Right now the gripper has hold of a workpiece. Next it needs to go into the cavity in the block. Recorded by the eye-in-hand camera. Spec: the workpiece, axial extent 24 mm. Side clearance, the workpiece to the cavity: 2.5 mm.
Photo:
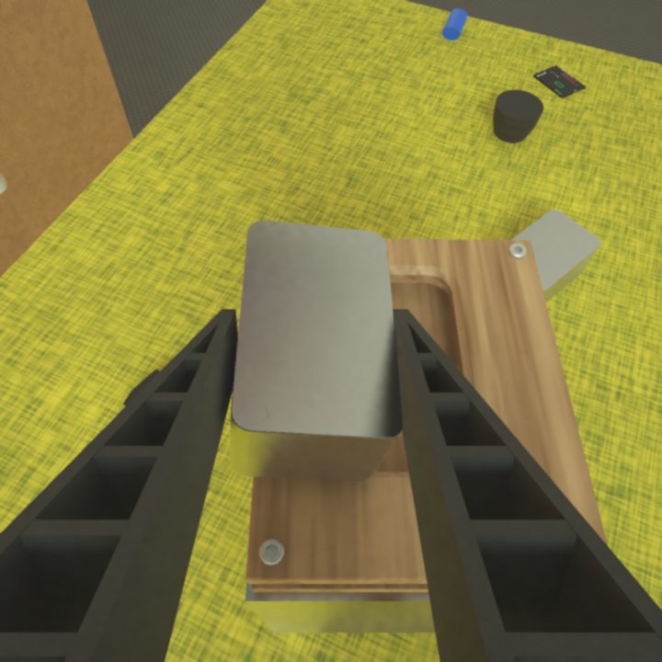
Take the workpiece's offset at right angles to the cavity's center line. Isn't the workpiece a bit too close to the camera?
Yes

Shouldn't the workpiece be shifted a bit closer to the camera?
No

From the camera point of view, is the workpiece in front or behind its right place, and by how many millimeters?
In front, 9 mm

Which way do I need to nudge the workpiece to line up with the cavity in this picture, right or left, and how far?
Right, 22 mm

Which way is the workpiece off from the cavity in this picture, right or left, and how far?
Left, 22 mm

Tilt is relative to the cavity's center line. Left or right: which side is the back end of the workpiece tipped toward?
Right

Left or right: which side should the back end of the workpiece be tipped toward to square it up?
Left

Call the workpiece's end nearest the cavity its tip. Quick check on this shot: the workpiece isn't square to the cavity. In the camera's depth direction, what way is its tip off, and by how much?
Toward the camera, 3°

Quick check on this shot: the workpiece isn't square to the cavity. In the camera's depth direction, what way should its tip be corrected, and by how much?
Away from the camera, 3°
